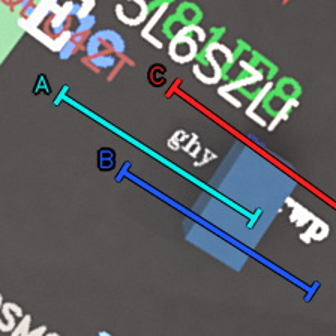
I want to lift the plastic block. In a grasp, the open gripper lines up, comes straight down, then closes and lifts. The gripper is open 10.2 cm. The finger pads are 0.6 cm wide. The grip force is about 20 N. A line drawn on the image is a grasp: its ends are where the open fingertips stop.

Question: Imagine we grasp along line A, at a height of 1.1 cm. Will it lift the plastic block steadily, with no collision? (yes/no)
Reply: no
